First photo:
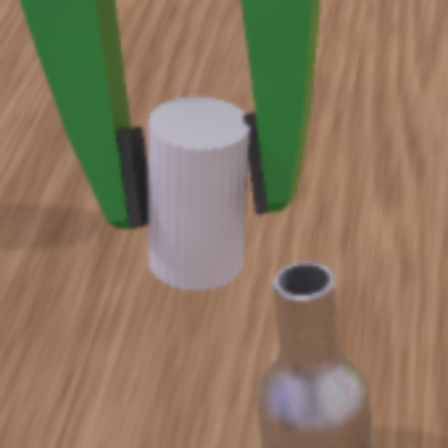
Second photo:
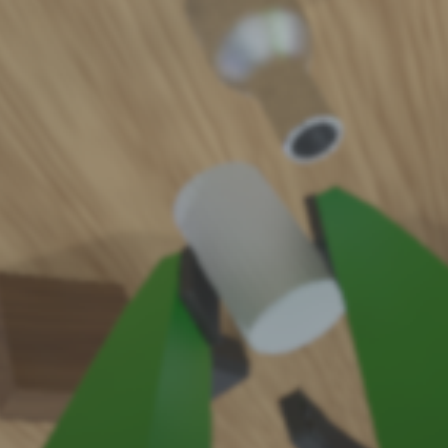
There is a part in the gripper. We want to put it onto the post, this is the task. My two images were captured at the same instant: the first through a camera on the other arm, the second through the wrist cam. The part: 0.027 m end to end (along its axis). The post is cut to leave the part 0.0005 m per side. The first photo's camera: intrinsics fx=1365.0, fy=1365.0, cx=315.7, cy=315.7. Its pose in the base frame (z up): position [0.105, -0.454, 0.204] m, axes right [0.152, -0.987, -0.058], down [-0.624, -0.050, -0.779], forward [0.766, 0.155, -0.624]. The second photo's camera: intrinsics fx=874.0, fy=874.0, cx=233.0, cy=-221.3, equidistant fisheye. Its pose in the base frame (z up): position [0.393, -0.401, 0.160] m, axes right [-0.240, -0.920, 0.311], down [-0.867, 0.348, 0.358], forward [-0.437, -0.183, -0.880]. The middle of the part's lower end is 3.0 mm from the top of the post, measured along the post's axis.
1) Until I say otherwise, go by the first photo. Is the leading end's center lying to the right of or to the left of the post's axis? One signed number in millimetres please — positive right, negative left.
-17.4

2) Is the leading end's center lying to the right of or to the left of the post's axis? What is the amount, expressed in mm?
17.4 mm left

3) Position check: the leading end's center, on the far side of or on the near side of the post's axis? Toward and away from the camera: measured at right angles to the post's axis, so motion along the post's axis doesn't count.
far side

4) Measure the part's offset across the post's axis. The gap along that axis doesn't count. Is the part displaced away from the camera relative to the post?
Yes

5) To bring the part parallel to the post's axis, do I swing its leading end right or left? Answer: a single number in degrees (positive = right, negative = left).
8

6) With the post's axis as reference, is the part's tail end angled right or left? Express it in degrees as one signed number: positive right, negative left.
8

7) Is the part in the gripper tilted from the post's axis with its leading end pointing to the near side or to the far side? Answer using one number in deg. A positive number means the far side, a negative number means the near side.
1
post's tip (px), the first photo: [303, 279]
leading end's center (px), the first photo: [195, 261]
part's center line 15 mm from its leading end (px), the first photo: [197, 186]
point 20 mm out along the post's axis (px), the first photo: [295, 178]
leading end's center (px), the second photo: [218, 198]
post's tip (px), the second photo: [314, 140]
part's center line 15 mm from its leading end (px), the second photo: [261, 262]
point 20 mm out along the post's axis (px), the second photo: [365, 228]
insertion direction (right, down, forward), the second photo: [-0.31, -0.36, 0.88]
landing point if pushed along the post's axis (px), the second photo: [213, 185]
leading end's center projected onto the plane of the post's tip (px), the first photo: [198, 276]

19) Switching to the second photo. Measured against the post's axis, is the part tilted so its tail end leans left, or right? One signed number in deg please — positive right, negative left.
8

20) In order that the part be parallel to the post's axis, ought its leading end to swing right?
yes
